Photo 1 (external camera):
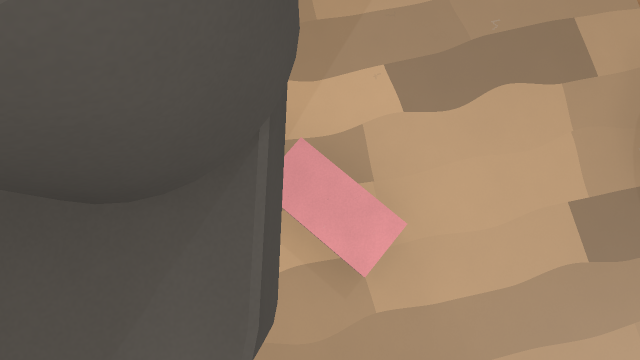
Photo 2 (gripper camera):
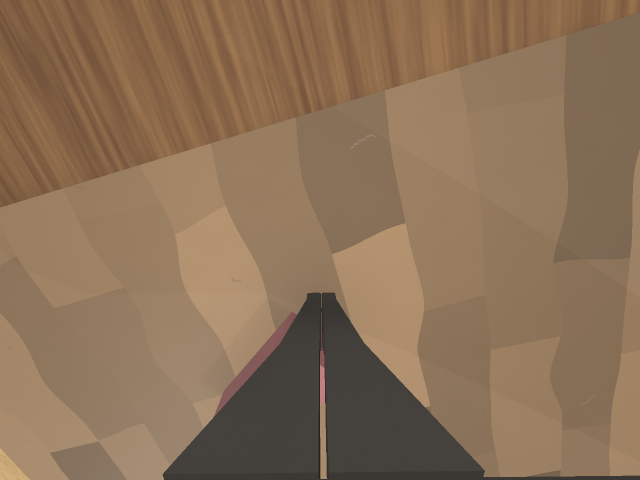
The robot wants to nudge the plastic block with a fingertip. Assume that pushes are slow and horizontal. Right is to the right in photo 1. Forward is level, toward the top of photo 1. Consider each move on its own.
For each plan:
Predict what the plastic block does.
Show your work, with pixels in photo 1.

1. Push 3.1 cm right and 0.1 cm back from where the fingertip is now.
Center of mass: (331, 207)
Path: (245, 163) to (306, 165)
Looking along the push, its line passes 2.2 cm left of the center of mass.
Pushing on the left turns it clockwise.
Answer: It slides, and turns clockwise by about 15° (seen from above).

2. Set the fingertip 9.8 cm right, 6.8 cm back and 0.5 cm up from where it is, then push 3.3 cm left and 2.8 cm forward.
Center of mass: (331, 207)
Path: (450, 306) to (376, 244)
Looking along the push, its line passes 0.1 cm right of the center of mass.
That leaves almost no lever to turn it.
Answer: It slides along with almost no turn.

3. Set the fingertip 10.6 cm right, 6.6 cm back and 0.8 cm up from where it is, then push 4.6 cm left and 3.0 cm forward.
Center of mass: (331, 207)
Path: (471, 301) to (368, 234)
Looking along the push, its line passes 0.1 cm left of the center of mass.
That leaves almost no lever to turn it.
Answer: It slides along with almost no turn.

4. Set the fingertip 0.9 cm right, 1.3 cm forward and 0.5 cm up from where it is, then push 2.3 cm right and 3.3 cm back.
Center of mass: (331, 207)
Path: (262, 135) to (308, 202)
Looking along the push, its line passes 0.7 cm right of the center of mass.
Pushing on the right turns it counterclockwise.
Answer: It slides, and turns counterclockwise by about 15° (seen from above).

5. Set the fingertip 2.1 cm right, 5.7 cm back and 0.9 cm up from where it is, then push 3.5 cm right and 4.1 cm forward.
Center of mass: (331, 207)
Path: (284, 281) to (359, 191)
Looking along the push, its line passes 0.6 cm right of the center of mass.
Pushing on the right turns it counterclockwise.
Answer: It slides, and turns counterclockwise by about 45° (seen from above).

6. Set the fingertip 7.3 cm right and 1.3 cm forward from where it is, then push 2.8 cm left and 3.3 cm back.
Center of mass: (331, 207)
Path: (389, 138) to (335, 202)
The line of the push goes through the center of mass.
That leaves almost no lever to turn it.
Answer: It slides along with almost no turn.
